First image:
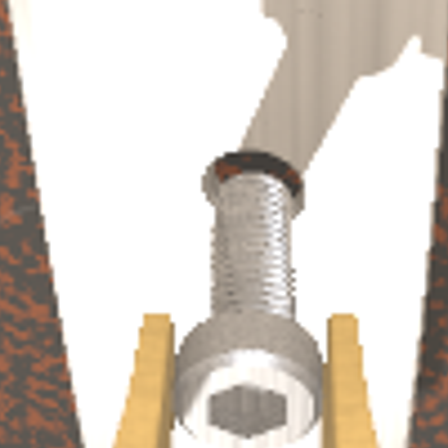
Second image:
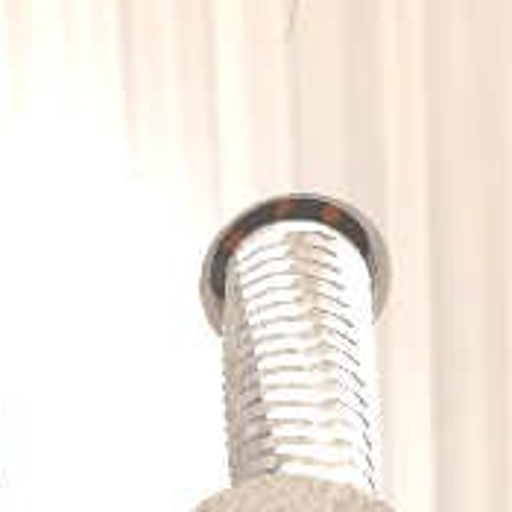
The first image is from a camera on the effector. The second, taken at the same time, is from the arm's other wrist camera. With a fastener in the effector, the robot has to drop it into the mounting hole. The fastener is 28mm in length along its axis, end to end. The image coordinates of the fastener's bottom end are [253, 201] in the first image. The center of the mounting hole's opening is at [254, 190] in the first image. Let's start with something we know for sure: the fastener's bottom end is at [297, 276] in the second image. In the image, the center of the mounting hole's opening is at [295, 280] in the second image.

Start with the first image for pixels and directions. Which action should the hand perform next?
Swing the fastener's back end 8.8° left and 7.6° to the far side, pivoting on its tip. Shift the fastener 0.8 mm to the near side. Then guide it straight in.
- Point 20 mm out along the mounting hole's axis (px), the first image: [210, 341]
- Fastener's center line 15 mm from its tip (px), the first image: [250, 304]
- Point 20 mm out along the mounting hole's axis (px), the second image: [370, 511]
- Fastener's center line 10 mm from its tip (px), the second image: [297, 399]
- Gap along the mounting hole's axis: 0.9 mm
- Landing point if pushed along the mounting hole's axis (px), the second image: [294, 267]
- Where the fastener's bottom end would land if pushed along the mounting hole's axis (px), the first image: [254, 195]
